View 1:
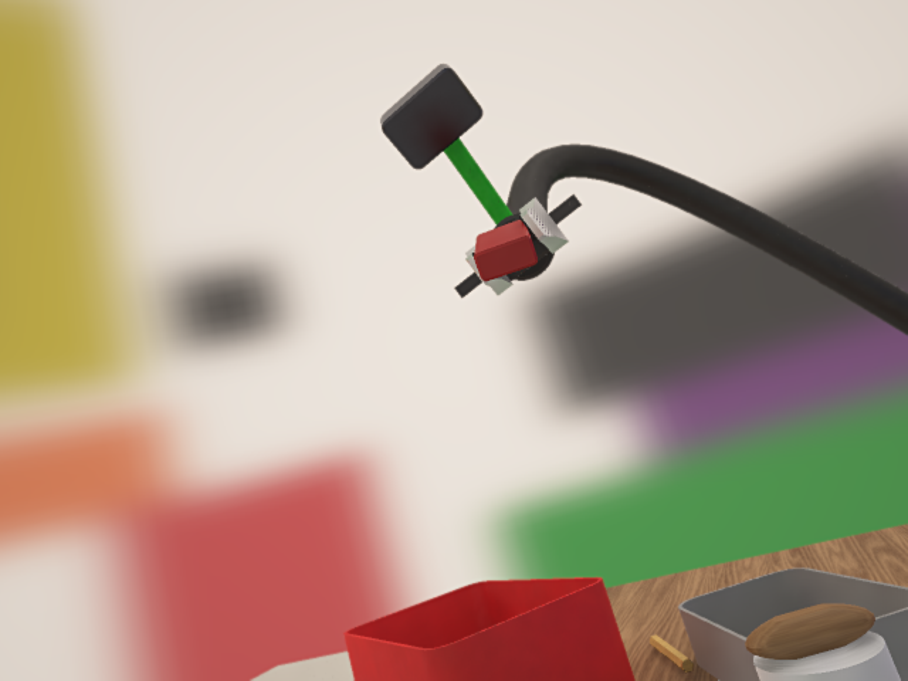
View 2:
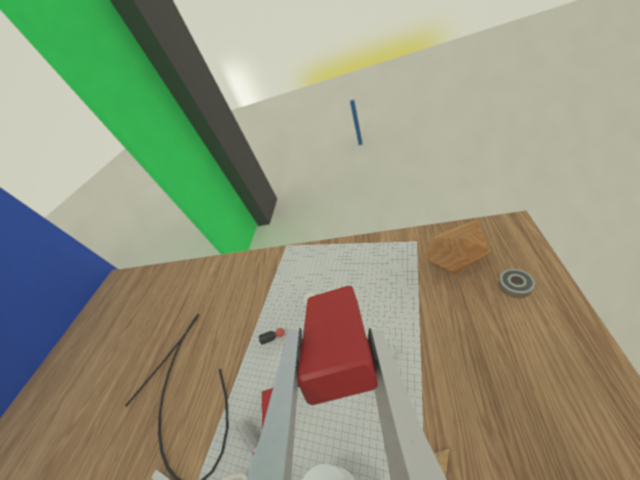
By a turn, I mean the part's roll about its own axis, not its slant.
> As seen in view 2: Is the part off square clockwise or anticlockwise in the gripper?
anticlockwise
